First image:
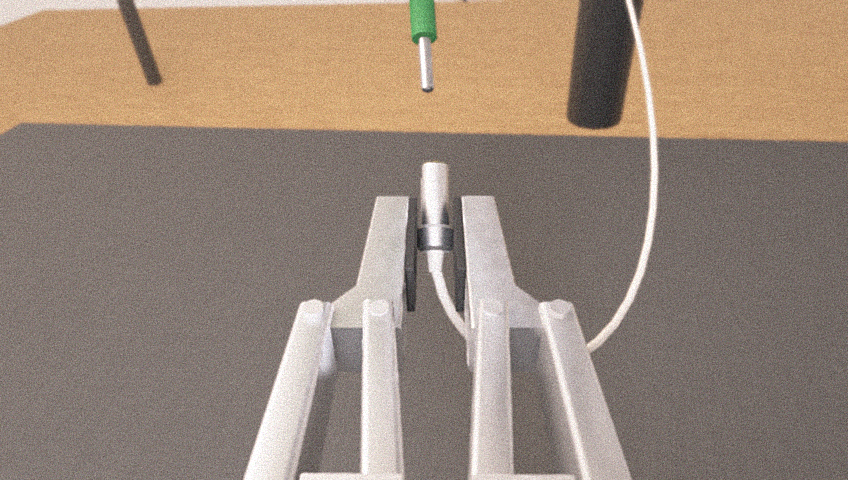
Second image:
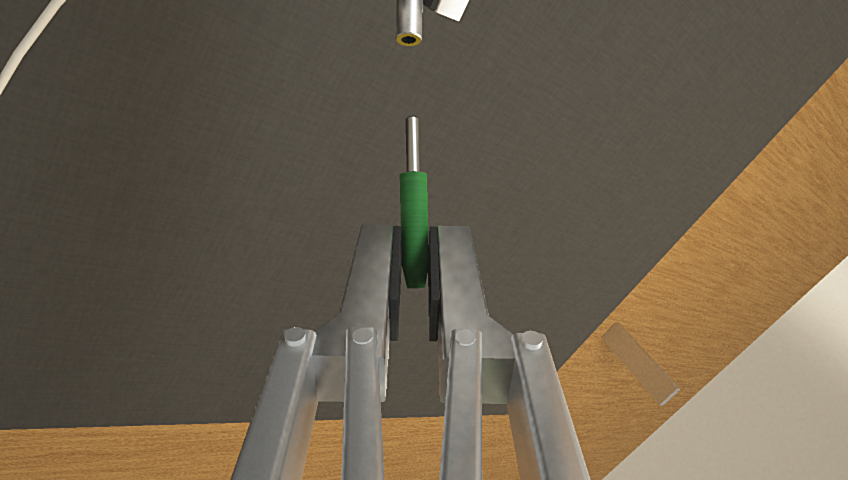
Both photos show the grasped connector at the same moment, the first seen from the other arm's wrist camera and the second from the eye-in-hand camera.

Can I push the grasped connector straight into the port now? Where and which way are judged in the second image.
No. Tilt the grasped connector's tail end 2° to the left and 3° nearer to the camera, pivoting on its tip. Shift the grasped connector 1 mm to the left and 2 mm nearer to the camera. Then slide it straight in.
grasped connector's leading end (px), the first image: (427, 91)
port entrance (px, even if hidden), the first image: (435, 165)
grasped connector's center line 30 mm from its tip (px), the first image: (422, 4)
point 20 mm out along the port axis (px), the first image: (434, 103)
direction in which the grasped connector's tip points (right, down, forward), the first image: [0.06, 0.98, -0.17]
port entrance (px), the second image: (408, 39)
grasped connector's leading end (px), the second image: (411, 117)
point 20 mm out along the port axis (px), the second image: (407, 100)
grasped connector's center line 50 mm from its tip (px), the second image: (415, 278)
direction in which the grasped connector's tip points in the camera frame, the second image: [-0.03, -1.00, 0.08]
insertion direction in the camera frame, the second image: [0.02, -0.99, 0.13]
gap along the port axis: 24 mm
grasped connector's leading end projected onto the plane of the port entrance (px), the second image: (413, 42)
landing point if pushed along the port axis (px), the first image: (428, 166)
